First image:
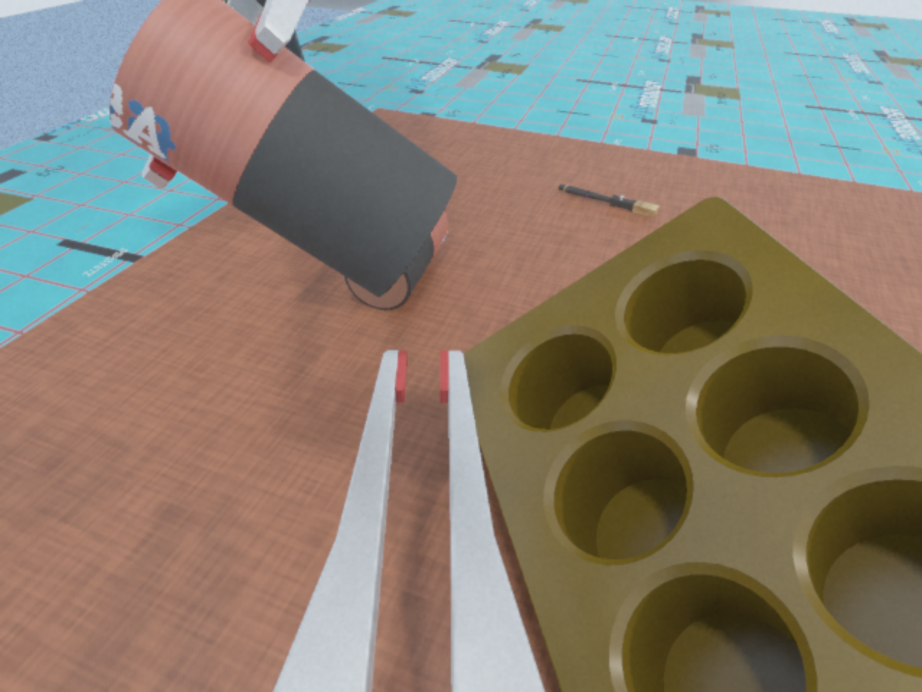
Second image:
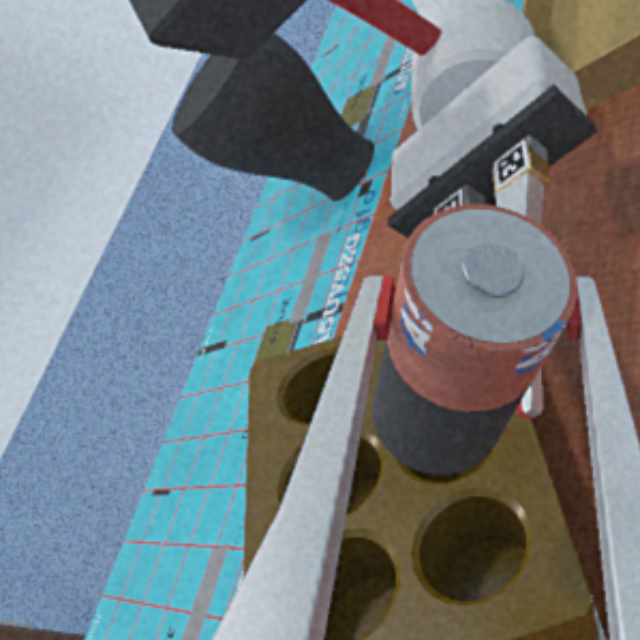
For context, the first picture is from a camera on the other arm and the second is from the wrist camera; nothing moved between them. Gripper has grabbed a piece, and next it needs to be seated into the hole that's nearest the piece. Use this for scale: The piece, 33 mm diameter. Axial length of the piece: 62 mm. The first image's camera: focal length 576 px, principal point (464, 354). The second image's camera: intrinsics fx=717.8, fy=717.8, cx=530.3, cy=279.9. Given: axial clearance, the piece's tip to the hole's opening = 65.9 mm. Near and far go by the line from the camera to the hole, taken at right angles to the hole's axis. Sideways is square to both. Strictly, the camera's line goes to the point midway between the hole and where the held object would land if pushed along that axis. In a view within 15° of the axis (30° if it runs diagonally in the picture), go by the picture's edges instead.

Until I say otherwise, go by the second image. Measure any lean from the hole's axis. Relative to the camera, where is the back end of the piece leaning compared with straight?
Toward the camera
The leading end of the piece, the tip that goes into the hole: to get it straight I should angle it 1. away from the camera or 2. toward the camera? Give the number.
2
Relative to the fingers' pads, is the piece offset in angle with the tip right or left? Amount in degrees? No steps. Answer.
13° left
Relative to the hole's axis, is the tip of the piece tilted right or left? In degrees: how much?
17° left
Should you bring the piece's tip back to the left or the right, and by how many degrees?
The right, 17°
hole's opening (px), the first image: (555, 376)
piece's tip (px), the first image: (416, 237)
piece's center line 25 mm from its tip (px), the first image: (320, 171)
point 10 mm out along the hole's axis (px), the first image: (541, 357)
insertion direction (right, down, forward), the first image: [0.52, 0.56, 0.65]
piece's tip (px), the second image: (439, 410)
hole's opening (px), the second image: (471, 543)
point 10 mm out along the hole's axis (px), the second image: (464, 527)
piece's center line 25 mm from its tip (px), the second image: (457, 363)
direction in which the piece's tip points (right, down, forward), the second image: [-0.26, 0.56, 0.78]
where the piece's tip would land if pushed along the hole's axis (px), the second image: (488, 535)
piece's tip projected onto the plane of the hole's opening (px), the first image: (539, 387)
